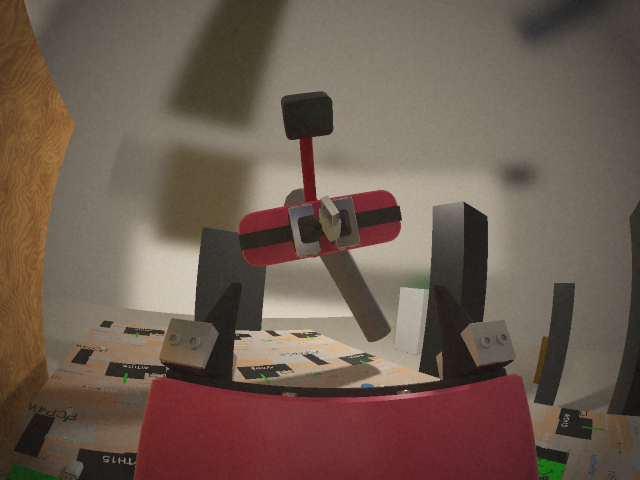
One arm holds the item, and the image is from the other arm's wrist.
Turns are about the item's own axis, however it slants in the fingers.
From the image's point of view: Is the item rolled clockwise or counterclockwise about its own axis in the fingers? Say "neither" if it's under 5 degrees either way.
counterclockwise
